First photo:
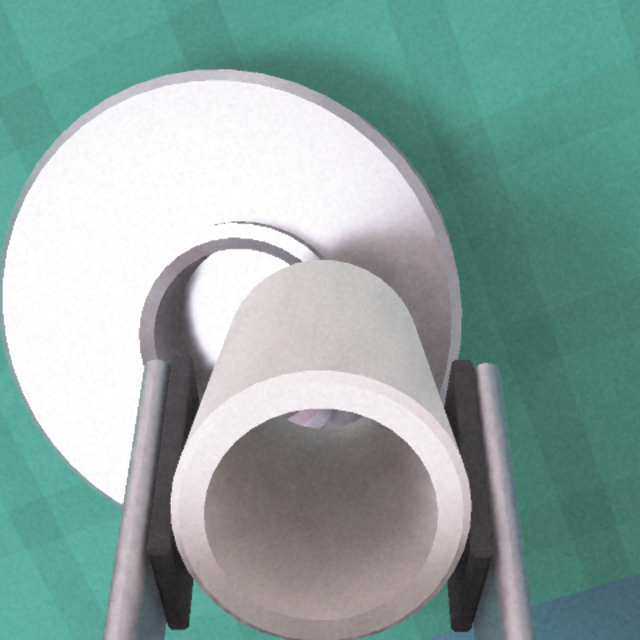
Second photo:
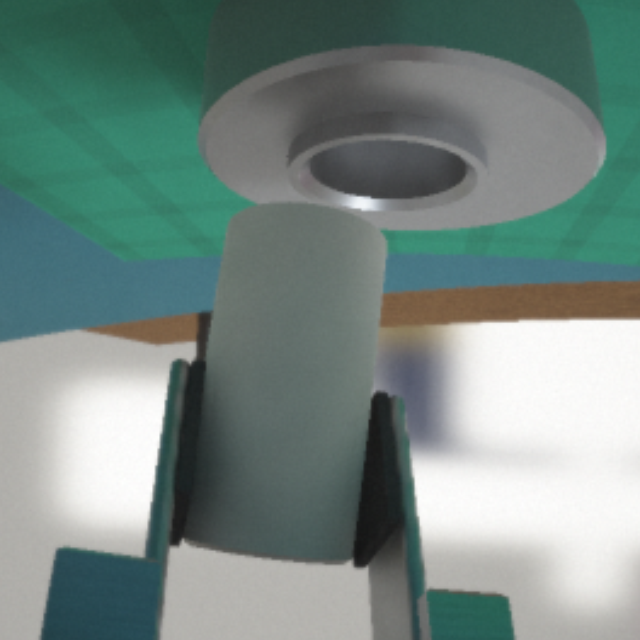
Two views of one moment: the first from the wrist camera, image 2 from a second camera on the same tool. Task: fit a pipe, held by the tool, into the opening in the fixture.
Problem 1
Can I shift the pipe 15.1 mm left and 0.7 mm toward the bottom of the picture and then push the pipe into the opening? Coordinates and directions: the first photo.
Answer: Not yet. Tilt the pipe's back end 6 degrees left and 4 degrees toward the top of the picture, pivoting on its tip. Then make that move, and slide it straight in.
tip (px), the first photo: (322, 357)
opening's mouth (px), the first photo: (240, 344)
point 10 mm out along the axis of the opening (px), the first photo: (227, 355)
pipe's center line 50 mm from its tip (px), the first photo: (321, 494)
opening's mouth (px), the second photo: (388, 179)
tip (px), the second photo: (306, 239)
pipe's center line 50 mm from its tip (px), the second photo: (269, 518)
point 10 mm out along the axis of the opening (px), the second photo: (388, 228)
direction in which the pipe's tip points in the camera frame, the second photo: [0.13, -0.99, 0.08]
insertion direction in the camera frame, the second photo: [0.04, -1.00, -0.02]
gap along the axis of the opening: 13.7 mm
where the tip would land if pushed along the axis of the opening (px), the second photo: (309, 170)
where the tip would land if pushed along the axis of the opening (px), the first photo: (331, 341)
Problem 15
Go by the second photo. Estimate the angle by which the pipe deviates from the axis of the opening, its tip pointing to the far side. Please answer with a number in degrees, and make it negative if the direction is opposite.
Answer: 6
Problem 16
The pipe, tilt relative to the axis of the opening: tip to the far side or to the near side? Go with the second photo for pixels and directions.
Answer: far side
